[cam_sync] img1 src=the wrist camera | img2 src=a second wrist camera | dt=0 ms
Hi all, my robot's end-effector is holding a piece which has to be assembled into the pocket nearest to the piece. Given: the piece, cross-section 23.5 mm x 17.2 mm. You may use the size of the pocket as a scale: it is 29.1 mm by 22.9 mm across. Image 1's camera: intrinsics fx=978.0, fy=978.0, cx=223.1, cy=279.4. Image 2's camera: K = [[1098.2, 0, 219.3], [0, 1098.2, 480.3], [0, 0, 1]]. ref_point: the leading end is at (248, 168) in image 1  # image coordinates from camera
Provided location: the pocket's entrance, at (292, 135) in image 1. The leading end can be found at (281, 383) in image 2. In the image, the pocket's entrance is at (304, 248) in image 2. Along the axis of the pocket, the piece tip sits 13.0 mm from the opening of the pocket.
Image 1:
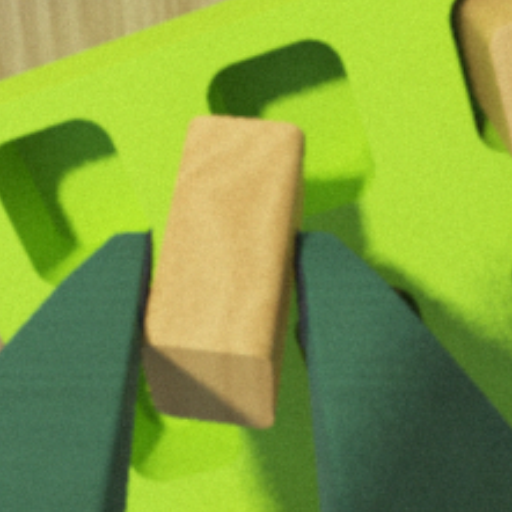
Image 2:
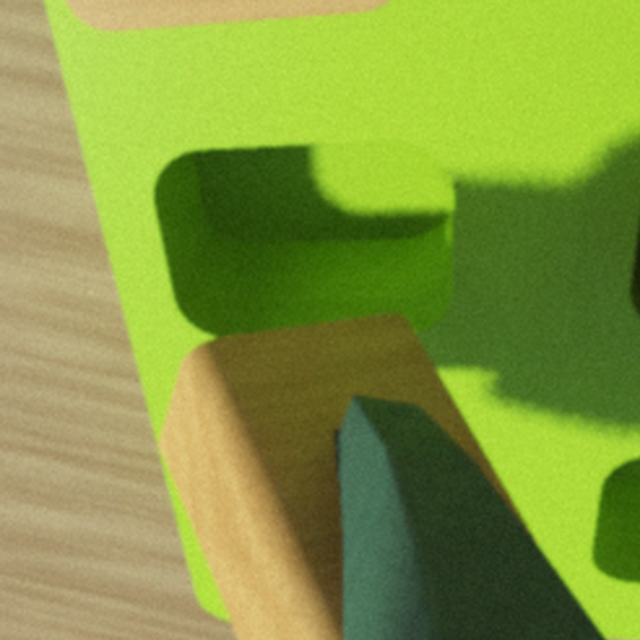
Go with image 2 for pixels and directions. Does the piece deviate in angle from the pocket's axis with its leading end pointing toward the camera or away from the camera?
Toward
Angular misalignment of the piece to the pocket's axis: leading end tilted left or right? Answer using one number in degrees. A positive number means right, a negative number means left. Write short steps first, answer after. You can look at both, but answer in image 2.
Leading end at (281, 383)
10 mm back along its center line: (322, 466)
If it were straight, that would be at (268, 456)
The difference has a component of 55.5 px right
At about 10.96 px/mm, that's 55.5 / 10.96 = 5.1 mm
Its tail end leans asin(5.1 / 10) = 31° that way, so its leading end points left
So: -31
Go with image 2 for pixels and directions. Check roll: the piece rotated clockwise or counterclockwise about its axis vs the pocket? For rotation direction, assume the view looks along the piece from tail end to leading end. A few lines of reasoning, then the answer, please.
Across its leading end, its midline runs from (168, 402) to (385, 366)
Matched to the pocket, that would run from (168, 427) to (393, 341)
So it's rolled about 20° clockwise
So: Clockwise
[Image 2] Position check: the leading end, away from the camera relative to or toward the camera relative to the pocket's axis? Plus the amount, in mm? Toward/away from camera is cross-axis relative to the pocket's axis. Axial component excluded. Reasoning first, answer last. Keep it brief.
Image 2: leading end at (281, 383), pocket at (304, 248)
Image 1: leading end at (248, 168), pocket at (292, 135)
Let g be the gap along the axis, d the offset away from image 2's camera, and s the offset to the right in image 2
s ≈ 0.2 mm
In image 2 it looks 13.0 mm out along the axis: 0.57 g + 0.82 d = 13.0
In image 1 it looks -6.7 mm across the axis (right is positive): -1.0 d + 0.05 s = -6.7
Solving: g = 13.2 mm, d = 6.7 mm
So: Away, 6.7 mm
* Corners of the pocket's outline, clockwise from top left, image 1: (195, 75), (333, 28), (383, 193), (255, 232)
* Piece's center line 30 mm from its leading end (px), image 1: (218, 340)
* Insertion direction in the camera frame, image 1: [0.05, -0.46, 0.89]
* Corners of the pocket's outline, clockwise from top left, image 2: (142, 152), (453, 136), (452, 336), (182, 340)
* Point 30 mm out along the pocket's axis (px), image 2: (266, 459)
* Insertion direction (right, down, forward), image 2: [0.16, -0.72, 0.68]
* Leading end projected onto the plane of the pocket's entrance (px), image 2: (296, 302)
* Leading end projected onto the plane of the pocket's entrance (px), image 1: (251, 140)
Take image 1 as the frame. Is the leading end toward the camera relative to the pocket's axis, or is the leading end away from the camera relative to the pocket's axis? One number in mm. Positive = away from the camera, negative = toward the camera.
1.0
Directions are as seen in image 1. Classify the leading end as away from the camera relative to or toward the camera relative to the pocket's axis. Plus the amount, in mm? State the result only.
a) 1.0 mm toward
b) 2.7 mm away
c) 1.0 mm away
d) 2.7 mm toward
c
